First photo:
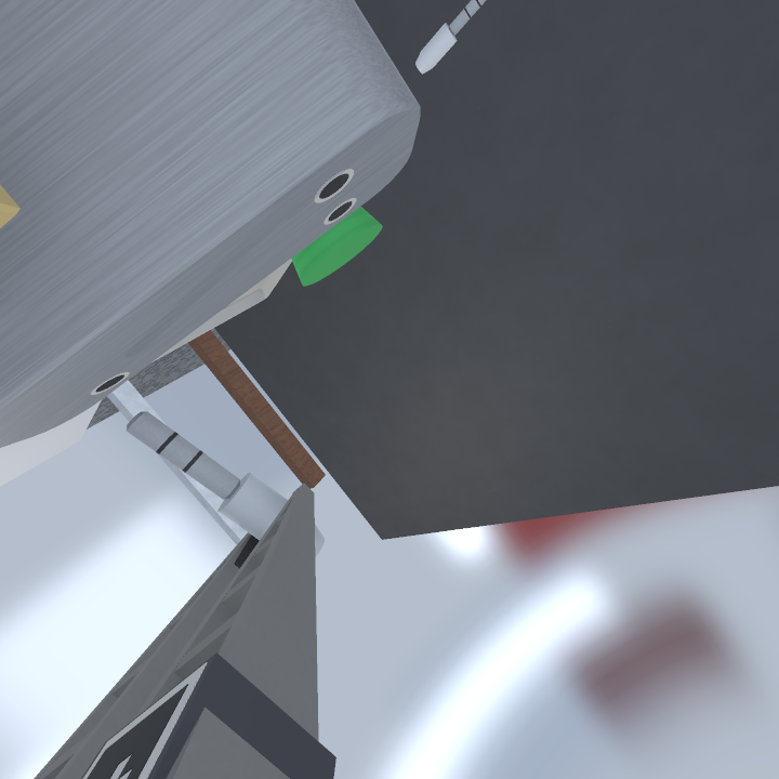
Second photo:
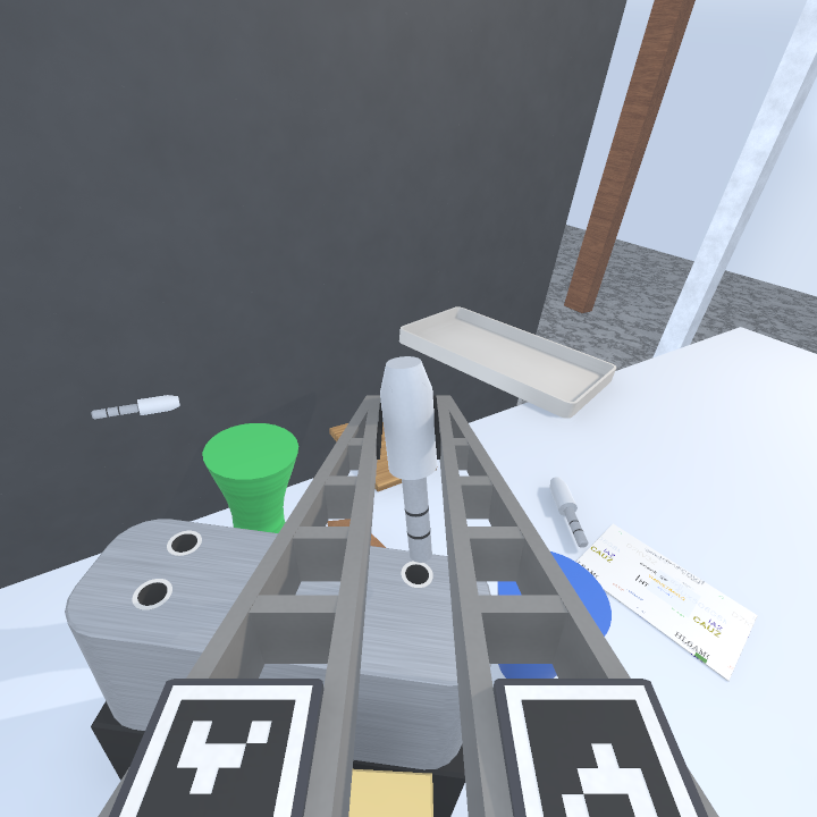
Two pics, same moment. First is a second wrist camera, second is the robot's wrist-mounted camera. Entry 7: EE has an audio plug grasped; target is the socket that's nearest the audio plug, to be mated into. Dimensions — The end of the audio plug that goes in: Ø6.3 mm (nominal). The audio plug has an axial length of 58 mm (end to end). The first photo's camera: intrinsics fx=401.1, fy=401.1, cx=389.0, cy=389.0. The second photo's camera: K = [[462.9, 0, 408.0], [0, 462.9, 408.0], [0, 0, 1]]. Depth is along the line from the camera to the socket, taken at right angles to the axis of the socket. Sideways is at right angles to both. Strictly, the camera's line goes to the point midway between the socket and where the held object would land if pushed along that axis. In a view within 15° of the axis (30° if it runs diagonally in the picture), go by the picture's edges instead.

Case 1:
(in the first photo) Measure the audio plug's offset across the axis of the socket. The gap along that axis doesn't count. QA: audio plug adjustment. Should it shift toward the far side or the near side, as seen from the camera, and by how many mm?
Far side, 1.9 mm
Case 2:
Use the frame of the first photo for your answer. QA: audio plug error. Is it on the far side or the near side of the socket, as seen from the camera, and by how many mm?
Near side, 1.9 mm
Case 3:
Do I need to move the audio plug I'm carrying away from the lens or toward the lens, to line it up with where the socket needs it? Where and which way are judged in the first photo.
I need to move it away from the lens.
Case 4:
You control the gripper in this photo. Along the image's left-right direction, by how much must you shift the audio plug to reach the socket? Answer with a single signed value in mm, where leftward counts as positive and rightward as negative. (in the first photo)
-1.2 mm
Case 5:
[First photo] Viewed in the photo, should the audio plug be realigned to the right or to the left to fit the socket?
Right
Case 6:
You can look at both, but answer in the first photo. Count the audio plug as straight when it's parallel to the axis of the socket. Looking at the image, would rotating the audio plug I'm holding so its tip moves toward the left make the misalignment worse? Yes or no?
Yes
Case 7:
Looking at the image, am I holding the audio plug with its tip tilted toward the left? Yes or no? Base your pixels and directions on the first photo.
Yes
